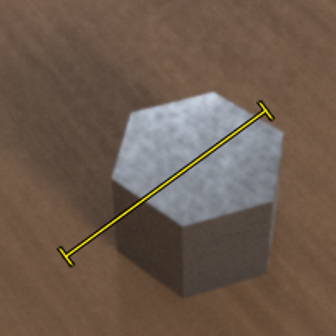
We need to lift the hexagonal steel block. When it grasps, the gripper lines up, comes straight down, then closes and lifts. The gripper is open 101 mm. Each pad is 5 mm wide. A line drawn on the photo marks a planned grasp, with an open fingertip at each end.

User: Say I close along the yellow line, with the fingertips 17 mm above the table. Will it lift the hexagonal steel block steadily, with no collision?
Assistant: Yes.
